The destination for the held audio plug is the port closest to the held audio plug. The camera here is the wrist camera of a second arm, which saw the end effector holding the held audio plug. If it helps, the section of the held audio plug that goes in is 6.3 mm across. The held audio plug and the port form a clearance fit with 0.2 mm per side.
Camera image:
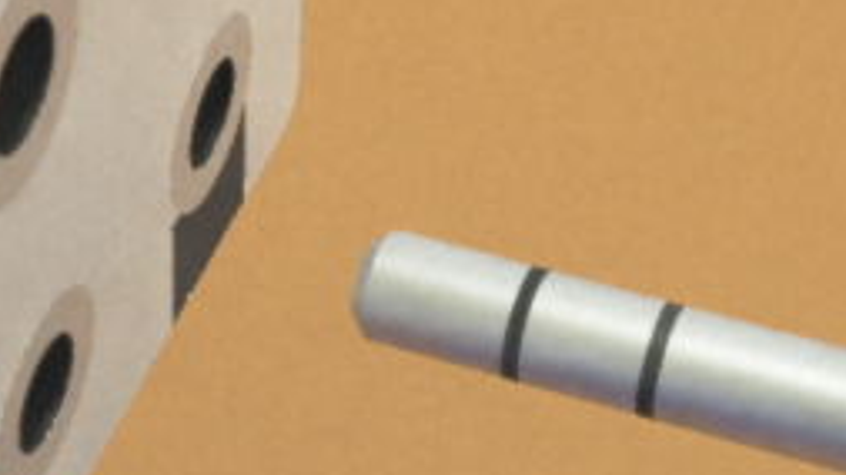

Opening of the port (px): (211, 113)
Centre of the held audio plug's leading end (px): (365, 280)
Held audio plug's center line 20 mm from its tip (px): (716, 376)
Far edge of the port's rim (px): (226, 119)
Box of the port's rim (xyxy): [188, 56, 234, 170]
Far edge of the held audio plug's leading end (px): (375, 282)
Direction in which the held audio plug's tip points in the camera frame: [-0.92, -0.26, 0.31]
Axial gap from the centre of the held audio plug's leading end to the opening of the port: 11.9 mm
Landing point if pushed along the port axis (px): (169, 218)
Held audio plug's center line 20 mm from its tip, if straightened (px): (714, 390)

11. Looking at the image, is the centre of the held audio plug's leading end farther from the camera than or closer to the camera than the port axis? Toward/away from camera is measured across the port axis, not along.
Closer

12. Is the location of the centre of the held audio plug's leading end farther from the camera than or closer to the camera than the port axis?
Closer

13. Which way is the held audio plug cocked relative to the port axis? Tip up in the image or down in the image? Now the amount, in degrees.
Down, 2°

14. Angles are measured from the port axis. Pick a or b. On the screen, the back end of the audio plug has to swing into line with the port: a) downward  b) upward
a
